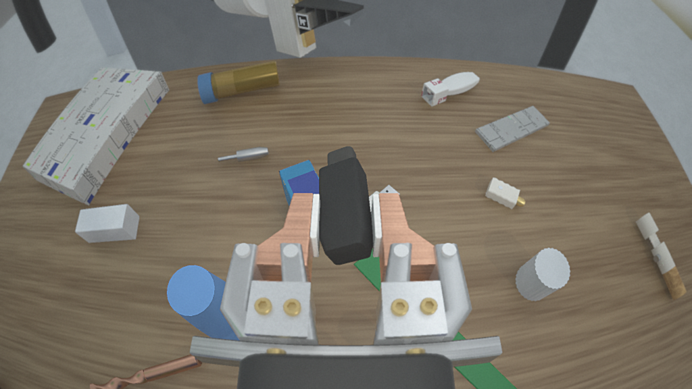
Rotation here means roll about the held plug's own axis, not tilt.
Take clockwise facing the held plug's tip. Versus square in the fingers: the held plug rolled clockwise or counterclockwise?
clockwise

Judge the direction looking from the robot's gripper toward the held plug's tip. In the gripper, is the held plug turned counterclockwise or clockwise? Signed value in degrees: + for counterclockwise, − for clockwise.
23

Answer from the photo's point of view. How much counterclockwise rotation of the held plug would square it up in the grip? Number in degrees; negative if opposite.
-23
